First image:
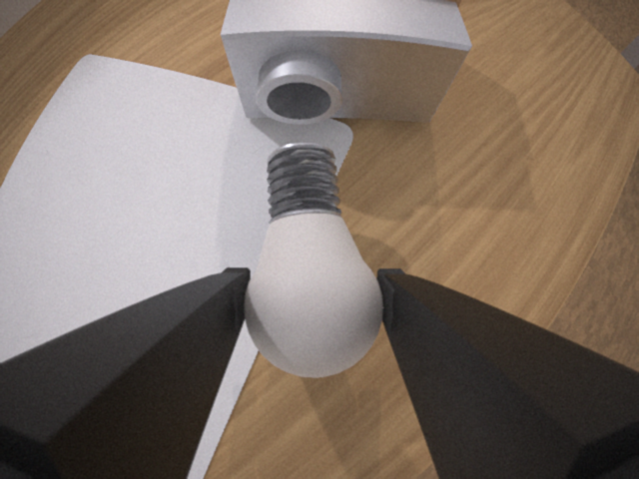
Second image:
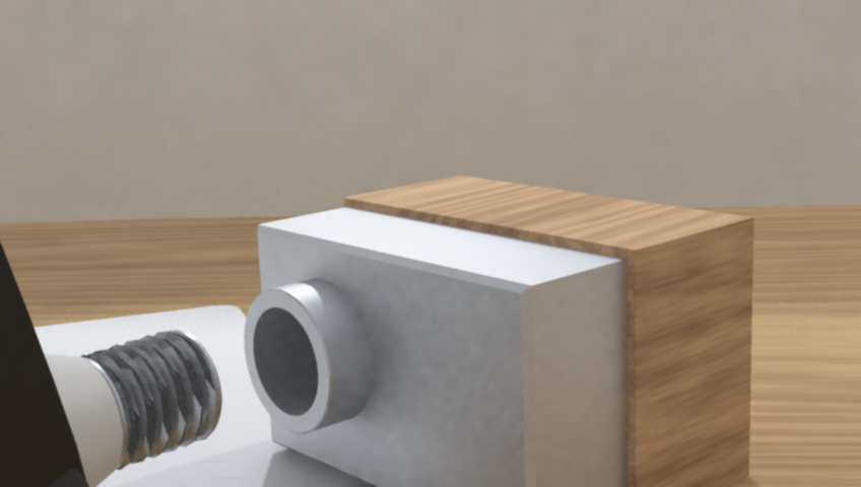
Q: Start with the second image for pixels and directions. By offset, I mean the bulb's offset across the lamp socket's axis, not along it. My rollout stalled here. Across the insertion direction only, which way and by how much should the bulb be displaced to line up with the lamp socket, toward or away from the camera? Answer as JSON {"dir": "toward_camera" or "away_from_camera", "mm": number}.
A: {"dir": "away_from_camera", "mm": 2.0}

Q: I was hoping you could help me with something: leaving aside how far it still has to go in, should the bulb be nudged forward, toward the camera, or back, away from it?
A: back

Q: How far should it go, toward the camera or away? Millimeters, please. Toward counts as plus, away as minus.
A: -2.0 mm

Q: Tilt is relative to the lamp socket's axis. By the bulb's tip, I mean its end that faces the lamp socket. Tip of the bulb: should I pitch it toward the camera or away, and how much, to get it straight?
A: Toward, 5°

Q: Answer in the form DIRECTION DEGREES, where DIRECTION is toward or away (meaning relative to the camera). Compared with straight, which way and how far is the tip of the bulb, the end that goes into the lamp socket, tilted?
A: away 5

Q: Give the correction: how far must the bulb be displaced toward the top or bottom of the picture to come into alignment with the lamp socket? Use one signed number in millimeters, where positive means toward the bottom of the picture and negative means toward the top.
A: +1.1 mm

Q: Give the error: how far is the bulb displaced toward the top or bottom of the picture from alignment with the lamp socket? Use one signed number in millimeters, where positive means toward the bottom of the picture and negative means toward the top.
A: -1.1 mm

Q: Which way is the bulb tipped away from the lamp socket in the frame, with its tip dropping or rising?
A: rising

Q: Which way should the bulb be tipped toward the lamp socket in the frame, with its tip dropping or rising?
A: dropping
